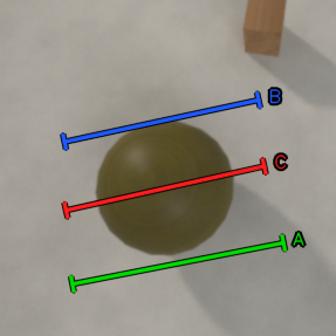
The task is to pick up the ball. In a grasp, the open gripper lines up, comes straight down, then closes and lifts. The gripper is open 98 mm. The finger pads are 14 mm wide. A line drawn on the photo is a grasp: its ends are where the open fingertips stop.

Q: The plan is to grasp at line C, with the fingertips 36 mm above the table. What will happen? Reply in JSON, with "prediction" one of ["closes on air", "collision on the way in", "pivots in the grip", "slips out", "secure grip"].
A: {"prediction": "secure grip"}
